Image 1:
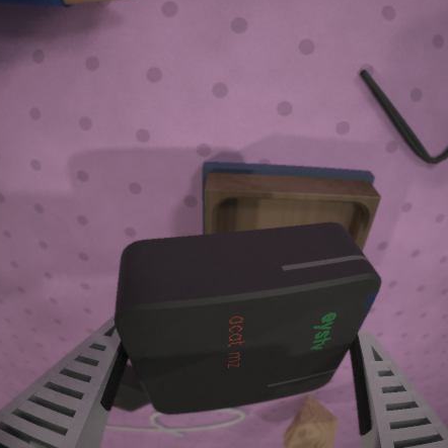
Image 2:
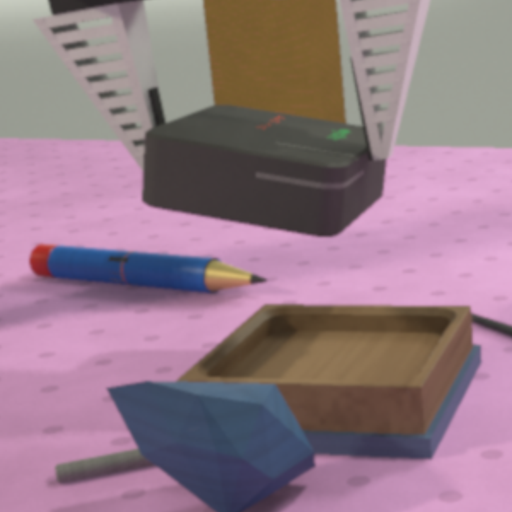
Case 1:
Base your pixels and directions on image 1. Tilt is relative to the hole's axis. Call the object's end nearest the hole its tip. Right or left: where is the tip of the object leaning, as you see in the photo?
left
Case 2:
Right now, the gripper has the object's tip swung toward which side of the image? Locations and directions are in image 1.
Left
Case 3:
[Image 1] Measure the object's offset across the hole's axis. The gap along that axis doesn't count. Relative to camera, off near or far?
Near
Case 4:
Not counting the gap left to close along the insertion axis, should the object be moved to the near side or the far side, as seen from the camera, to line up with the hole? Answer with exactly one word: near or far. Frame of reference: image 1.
far
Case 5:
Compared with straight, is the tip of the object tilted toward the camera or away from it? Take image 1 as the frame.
The tip is tilted 2° toward the camera.
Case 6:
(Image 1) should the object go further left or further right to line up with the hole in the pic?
further right
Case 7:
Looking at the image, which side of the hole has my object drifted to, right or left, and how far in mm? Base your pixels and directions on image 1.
Left, 19 mm
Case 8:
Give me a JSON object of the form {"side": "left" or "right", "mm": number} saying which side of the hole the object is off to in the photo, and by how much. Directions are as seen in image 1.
{"side": "left", "mm": 19}
